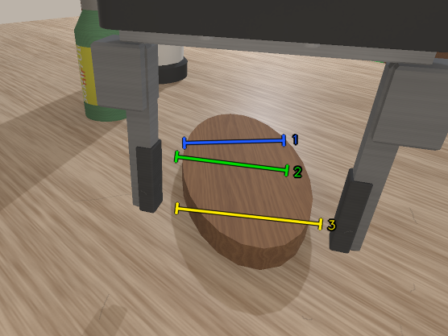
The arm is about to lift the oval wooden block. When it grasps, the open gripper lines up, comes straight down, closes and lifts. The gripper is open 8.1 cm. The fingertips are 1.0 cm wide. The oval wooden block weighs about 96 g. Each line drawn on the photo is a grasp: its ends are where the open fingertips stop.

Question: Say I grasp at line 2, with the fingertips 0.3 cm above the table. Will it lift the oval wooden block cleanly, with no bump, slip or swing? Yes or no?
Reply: No
